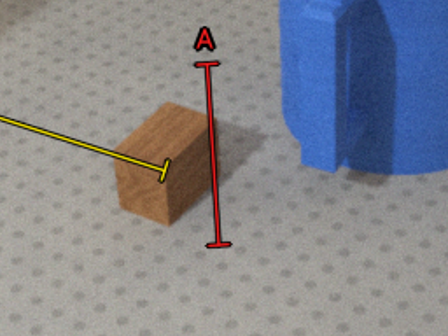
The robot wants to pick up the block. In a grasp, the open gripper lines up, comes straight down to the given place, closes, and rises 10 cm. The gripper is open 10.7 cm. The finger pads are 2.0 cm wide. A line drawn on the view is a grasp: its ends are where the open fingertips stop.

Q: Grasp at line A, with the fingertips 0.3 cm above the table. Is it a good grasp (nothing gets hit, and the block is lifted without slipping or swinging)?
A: No.
